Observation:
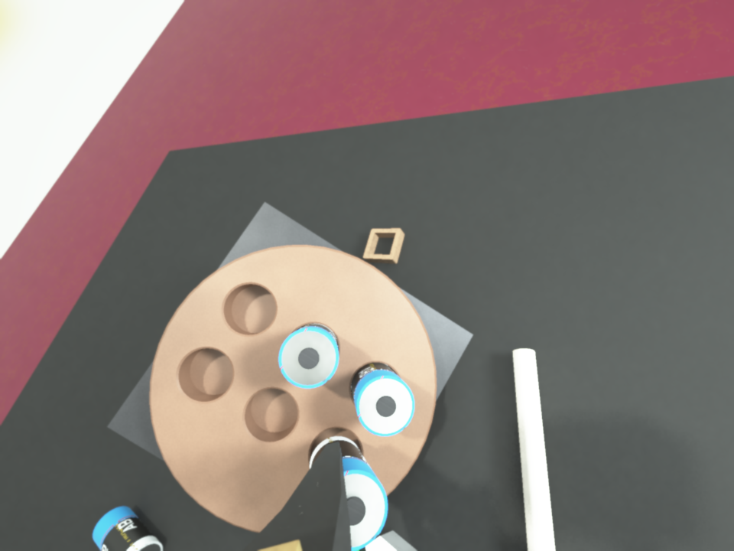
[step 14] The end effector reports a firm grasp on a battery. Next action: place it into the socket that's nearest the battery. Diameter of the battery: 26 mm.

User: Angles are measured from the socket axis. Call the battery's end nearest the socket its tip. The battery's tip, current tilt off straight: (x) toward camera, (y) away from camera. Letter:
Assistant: y
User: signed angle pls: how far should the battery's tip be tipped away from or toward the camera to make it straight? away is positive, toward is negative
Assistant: -6°
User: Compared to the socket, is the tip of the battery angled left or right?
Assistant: Left.
